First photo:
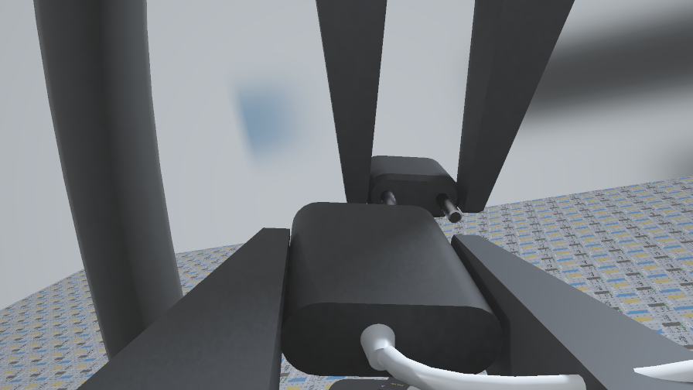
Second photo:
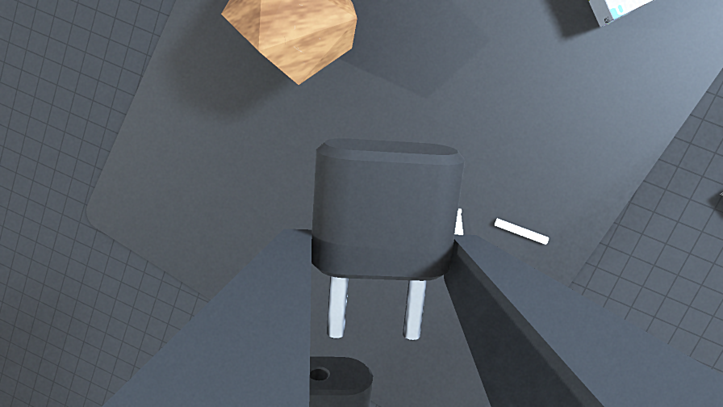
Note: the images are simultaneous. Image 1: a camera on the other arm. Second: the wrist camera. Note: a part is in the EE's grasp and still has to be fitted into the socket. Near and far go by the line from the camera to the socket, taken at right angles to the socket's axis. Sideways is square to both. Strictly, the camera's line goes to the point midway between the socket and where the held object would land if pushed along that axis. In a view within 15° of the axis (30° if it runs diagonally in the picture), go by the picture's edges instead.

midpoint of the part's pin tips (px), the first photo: [425, 215]
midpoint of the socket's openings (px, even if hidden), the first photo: [354, 226]
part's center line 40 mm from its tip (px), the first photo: [404, 179]
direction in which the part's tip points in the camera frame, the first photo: [0.05, 0.30, -0.95]
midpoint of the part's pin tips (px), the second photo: [373, 335]
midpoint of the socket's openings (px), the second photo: [281, 373]
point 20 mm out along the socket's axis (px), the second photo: [282, 302]
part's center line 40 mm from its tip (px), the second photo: [388, 181]
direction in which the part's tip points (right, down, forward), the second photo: [-0.08, 0.95, 0.31]
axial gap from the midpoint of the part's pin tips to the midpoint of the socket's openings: 11.2 mm
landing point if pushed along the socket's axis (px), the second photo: [370, 373]
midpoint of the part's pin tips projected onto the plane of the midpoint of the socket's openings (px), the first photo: [433, 229]
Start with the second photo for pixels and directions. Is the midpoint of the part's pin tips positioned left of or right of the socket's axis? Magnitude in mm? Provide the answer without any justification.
right, 22.5 mm
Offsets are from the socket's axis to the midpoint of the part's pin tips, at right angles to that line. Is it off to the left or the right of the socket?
right
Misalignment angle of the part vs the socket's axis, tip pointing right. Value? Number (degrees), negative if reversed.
0
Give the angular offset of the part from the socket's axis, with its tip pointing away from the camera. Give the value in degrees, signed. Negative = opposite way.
0
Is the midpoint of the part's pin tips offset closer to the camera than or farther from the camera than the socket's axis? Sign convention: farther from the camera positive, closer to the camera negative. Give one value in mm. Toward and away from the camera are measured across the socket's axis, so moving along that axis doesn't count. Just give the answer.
1.2
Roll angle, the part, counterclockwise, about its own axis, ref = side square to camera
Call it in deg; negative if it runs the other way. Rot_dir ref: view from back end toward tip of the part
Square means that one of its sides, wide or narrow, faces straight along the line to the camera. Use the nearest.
9
